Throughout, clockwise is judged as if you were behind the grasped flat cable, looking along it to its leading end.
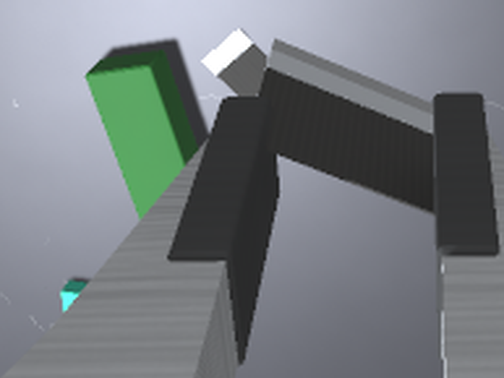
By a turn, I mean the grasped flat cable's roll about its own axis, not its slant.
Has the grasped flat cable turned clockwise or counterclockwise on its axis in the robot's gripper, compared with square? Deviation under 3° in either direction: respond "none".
Clockwise
